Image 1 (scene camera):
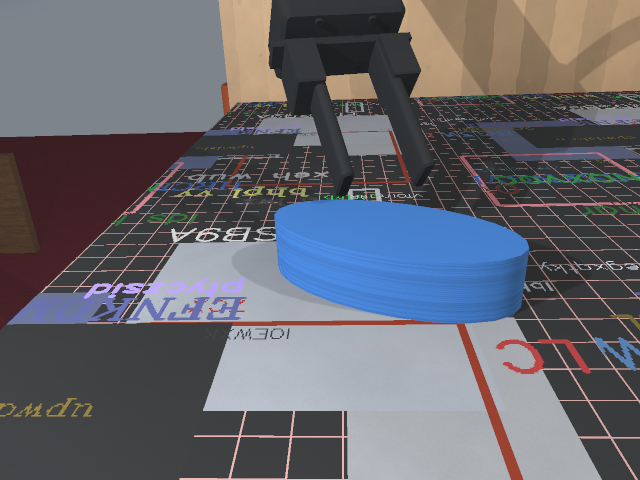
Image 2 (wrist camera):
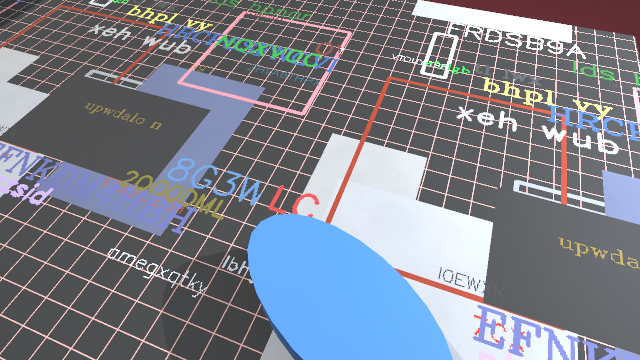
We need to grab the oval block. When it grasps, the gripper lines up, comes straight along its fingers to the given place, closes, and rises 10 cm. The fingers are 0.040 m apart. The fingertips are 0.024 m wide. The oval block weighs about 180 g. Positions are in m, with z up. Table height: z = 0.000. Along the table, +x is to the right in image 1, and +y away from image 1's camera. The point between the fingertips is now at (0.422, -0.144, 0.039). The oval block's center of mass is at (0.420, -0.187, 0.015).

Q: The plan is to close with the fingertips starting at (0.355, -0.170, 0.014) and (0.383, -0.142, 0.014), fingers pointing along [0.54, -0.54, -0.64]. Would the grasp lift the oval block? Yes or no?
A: No
